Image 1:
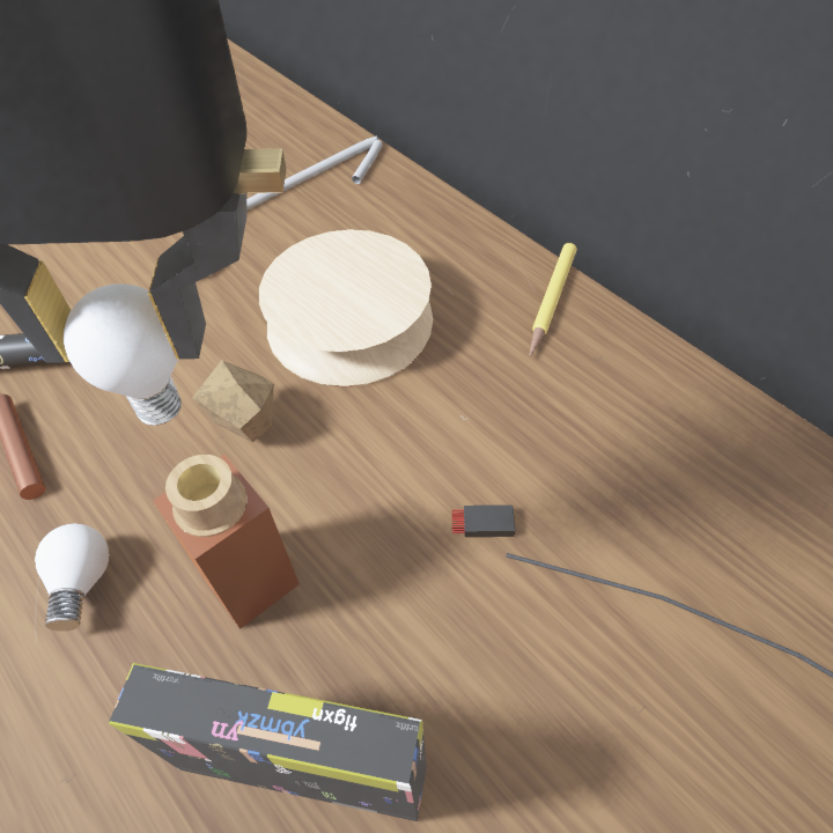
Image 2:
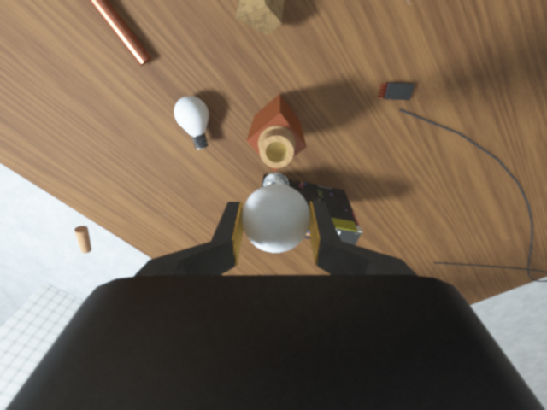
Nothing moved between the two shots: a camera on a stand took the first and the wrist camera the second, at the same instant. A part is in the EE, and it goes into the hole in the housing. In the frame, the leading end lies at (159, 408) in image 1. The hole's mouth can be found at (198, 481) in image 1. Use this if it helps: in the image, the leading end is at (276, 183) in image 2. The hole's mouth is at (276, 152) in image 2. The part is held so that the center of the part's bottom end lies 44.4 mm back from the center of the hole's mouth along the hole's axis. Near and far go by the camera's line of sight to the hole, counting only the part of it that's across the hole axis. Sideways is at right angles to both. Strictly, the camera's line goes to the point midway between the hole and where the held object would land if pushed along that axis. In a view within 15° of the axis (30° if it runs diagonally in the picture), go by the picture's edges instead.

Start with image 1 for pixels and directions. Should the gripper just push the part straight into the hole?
Yes. It's lined up and straight, so slide it straight in.
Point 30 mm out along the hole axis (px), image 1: (173, 434)
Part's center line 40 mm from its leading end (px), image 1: (113, 317)
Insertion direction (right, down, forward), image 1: [0.03, 0.59, 0.81]
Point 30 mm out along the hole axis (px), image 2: (276, 171)
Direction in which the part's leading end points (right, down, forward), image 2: [-0.01, -0.57, 0.82]
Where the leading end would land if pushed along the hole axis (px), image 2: (276, 152)
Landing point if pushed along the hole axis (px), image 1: (198, 481)
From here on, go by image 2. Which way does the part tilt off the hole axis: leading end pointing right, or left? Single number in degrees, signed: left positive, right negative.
0
